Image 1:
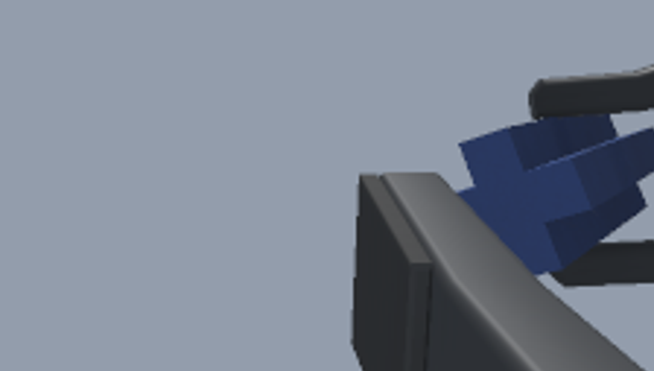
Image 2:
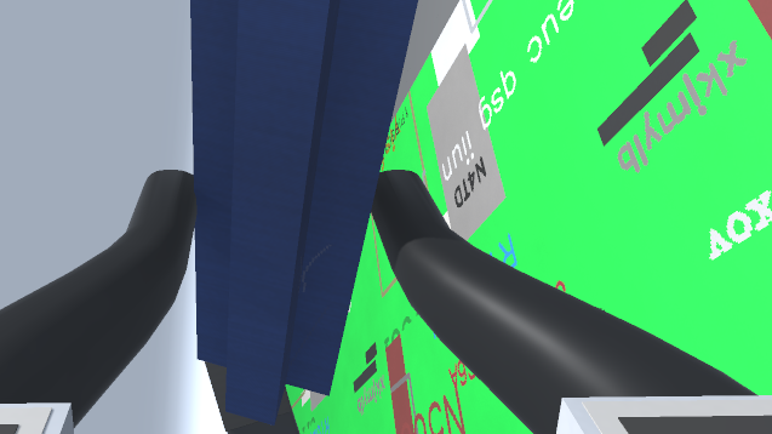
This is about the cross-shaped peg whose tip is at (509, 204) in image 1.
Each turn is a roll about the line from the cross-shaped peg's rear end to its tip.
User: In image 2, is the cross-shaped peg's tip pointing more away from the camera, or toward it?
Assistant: Away
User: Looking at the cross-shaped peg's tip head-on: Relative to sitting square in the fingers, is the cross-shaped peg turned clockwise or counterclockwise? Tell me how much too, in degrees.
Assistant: 16° counterclockwise
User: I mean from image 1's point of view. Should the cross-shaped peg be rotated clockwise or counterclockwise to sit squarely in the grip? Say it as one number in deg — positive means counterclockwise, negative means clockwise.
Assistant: -16
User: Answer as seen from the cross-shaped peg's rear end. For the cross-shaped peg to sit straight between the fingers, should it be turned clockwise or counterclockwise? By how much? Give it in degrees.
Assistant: 16° counterclockwise
